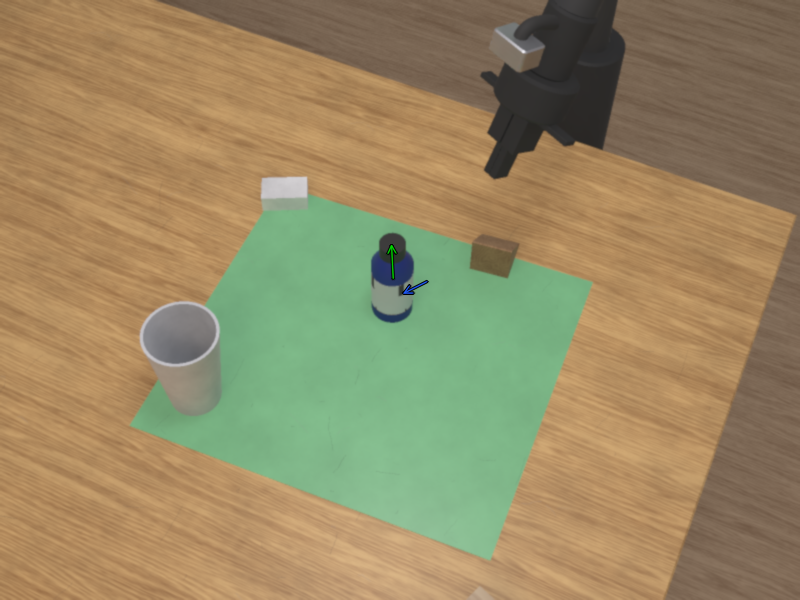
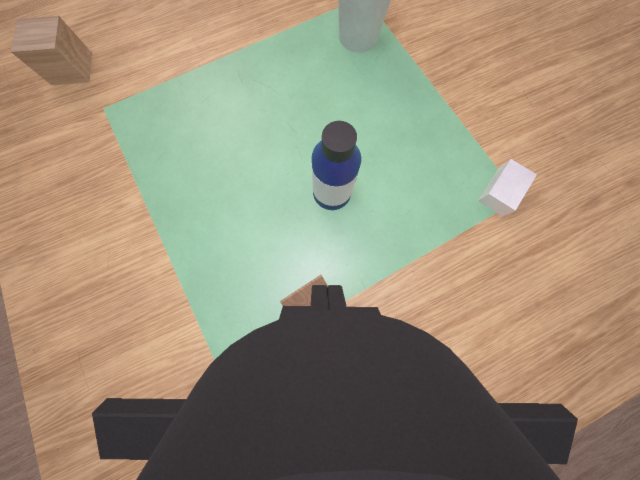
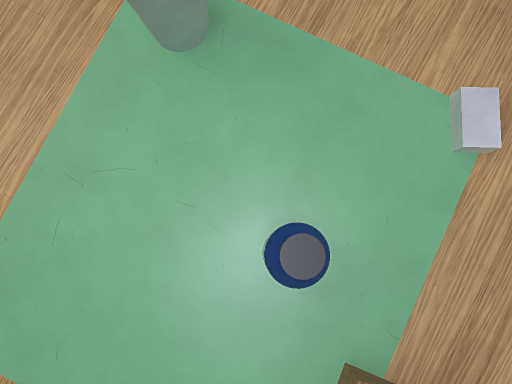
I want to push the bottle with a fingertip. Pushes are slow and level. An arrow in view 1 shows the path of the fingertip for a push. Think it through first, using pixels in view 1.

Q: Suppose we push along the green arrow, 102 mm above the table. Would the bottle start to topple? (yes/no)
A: Center of mass: (392, 279)
Path: (393, 278) to (391, 245)
The push is 102 mm up, and the edge of the base is 23 mm past the center of mass.
Tipping takes table friction over about 0.2, and most tables have more.
Answer: yes
